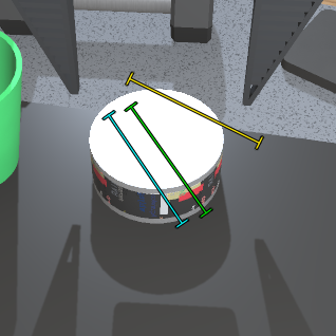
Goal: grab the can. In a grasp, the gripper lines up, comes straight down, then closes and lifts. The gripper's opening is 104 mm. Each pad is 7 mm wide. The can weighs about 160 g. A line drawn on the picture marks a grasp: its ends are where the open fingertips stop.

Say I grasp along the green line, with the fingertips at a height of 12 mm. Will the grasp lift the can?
Yes
